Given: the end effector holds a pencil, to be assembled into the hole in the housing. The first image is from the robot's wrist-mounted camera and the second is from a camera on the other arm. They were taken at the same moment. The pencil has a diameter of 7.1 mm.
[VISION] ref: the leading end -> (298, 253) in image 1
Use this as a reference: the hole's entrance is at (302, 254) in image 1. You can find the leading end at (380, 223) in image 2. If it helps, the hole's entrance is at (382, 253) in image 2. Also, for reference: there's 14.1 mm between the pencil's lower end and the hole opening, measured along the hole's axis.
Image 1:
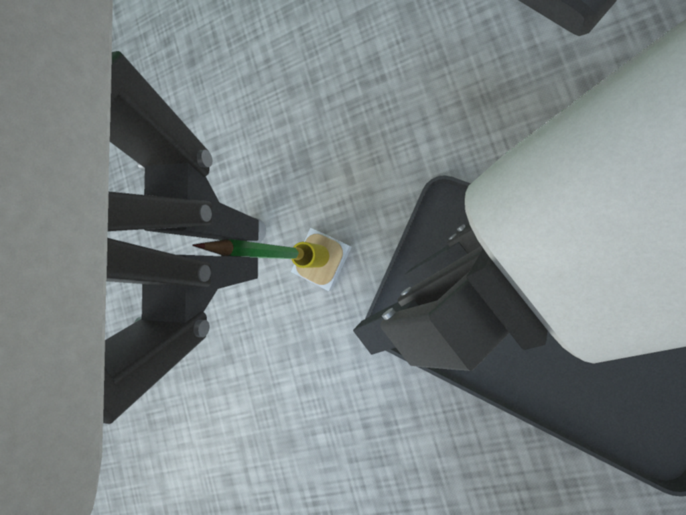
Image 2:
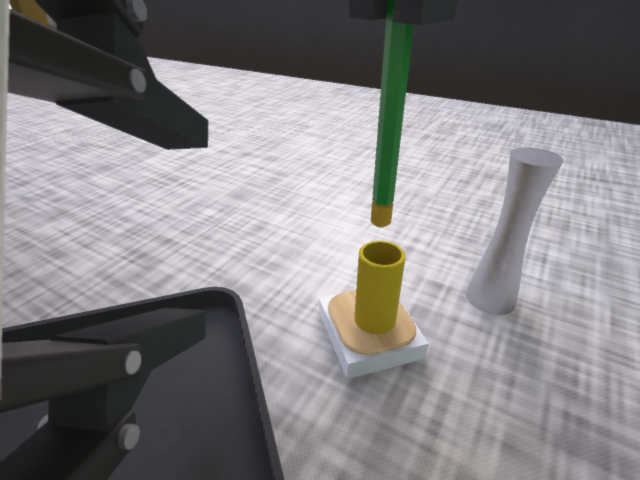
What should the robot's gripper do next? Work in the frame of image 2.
It's lined up and straight, so push it straight in.
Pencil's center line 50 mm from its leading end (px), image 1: (256, 250)
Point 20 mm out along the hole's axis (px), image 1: (290, 253)
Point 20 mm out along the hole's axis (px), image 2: (387, 205)
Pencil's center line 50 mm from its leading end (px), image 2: (395, 68)
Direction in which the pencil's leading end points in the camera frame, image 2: [0.00, 0.83, 0.56]
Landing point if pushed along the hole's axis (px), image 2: (377, 256)
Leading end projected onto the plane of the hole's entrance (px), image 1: (306, 254)
